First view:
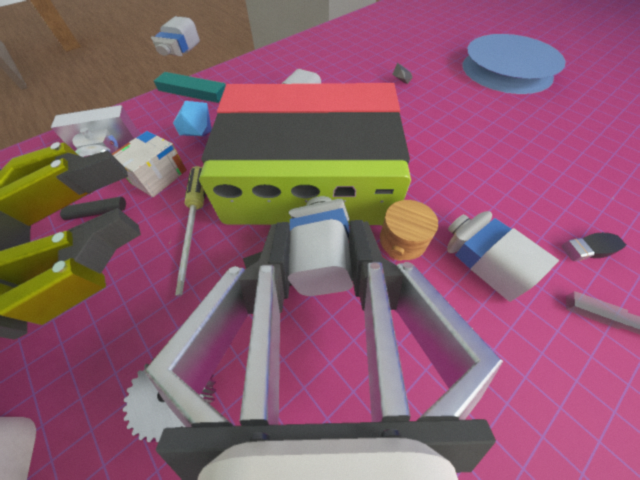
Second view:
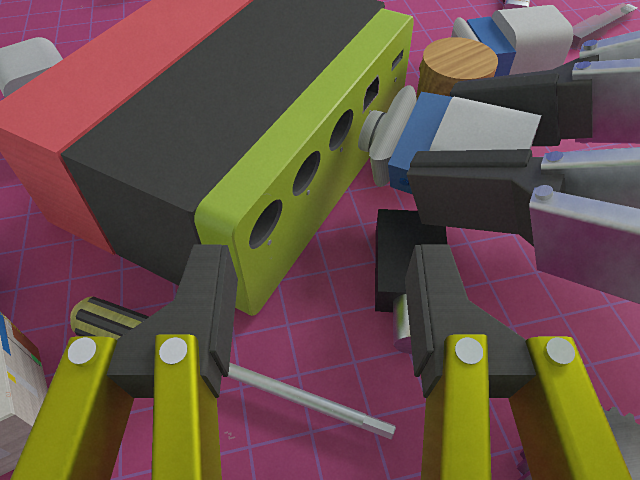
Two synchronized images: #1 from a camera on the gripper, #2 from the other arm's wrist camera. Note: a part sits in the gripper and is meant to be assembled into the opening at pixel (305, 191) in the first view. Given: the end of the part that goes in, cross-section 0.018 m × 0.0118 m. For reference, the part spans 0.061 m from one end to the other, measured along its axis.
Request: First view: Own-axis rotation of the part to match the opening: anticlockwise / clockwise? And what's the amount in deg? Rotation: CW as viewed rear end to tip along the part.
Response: Clockwise, 15°
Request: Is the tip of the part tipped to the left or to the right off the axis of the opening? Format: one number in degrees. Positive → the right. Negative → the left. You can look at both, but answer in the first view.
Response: -2
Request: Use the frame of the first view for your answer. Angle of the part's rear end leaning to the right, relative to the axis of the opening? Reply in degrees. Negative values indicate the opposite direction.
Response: 2
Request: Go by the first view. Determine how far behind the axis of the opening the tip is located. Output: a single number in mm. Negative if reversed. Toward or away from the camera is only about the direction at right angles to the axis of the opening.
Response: 3.5
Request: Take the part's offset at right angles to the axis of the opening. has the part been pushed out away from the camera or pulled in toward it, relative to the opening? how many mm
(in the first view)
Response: pushed out away from the camera, 3.5 mm
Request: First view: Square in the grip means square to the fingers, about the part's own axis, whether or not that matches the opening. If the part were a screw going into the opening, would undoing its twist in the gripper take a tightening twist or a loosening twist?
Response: It would take a tightening twist of 16 degrees.
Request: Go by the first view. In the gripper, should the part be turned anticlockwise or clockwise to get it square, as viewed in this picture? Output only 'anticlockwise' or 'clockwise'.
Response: clockwise
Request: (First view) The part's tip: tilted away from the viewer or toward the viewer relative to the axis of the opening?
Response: Away
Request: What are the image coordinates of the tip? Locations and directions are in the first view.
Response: (319, 202)
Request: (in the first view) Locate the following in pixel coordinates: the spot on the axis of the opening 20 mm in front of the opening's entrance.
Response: (304, 214)
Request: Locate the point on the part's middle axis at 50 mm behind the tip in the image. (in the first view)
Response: (320, 265)
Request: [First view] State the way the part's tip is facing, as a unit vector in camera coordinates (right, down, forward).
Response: [-0.02, -0.81, 0.59]
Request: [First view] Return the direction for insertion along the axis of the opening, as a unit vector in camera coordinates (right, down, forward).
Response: [0.02, -0.84, 0.54]
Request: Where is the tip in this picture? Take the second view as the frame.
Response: (366, 129)
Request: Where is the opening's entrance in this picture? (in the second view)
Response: (341, 130)
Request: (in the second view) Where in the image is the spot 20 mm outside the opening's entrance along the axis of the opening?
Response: (389, 146)
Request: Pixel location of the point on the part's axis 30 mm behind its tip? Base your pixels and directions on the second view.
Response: (439, 148)
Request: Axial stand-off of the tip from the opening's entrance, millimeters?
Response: 6.4 mm
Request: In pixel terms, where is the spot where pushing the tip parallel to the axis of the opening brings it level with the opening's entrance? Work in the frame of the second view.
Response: (352, 124)
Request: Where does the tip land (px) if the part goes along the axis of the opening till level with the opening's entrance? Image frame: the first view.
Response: (319, 195)
